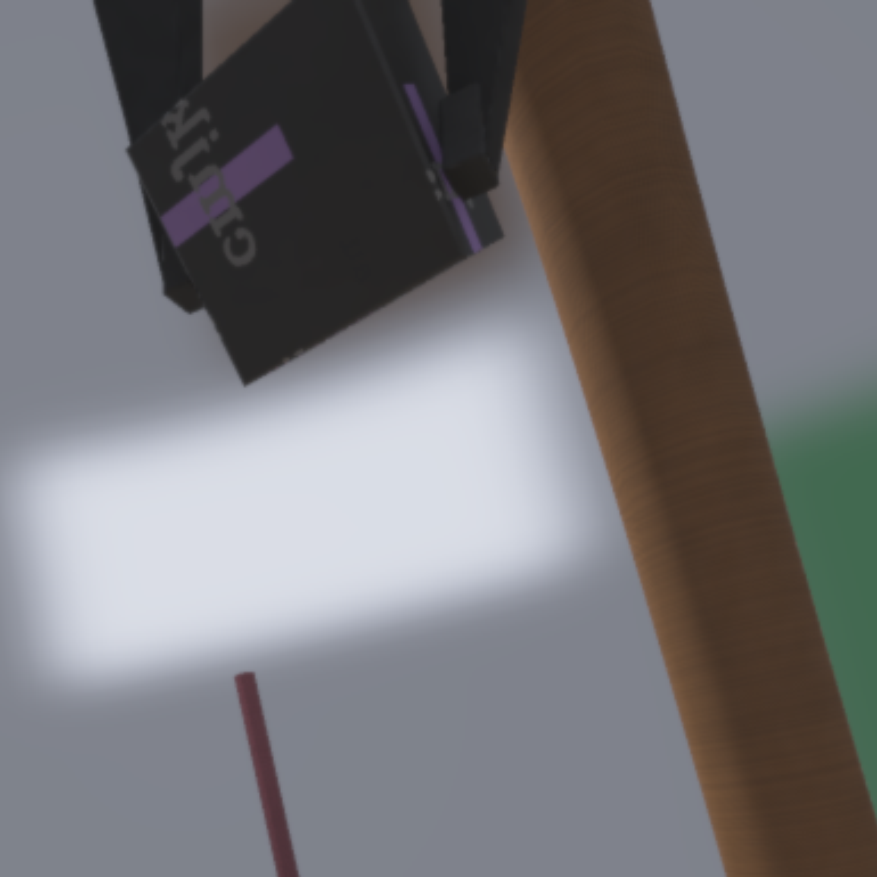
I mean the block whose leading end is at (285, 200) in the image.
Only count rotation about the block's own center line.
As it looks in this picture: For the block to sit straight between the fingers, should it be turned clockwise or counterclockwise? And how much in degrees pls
10.0° clockwise

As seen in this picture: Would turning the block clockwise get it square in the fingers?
Yes
